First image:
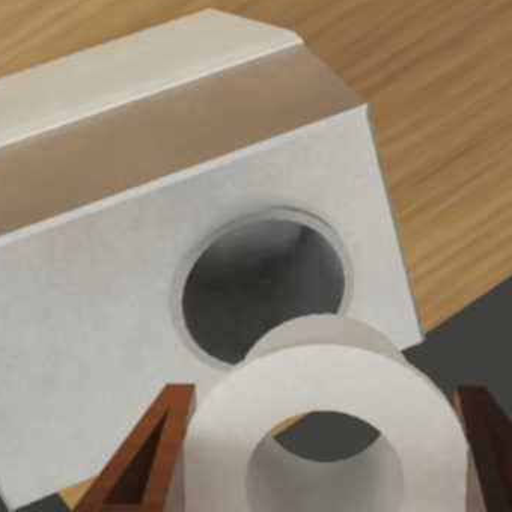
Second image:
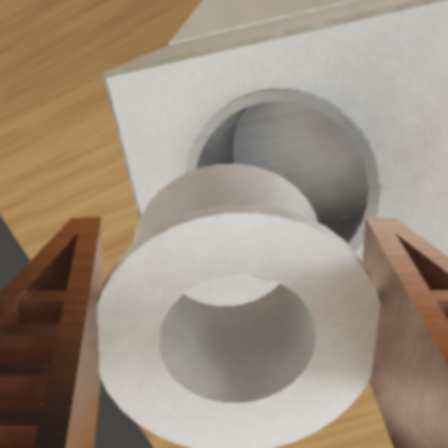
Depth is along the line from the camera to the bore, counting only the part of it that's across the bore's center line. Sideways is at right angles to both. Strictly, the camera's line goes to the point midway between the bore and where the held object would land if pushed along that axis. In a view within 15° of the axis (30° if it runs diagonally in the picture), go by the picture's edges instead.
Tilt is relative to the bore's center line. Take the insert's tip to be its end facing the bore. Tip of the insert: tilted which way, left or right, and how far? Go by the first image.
11.6° to the right
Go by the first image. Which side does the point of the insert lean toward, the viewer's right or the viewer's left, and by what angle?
The viewer's right, 11.6°
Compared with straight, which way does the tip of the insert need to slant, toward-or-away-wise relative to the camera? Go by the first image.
Toward the camera
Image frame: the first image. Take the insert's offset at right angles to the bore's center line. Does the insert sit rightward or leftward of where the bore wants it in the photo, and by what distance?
Rightward, 1.1 mm
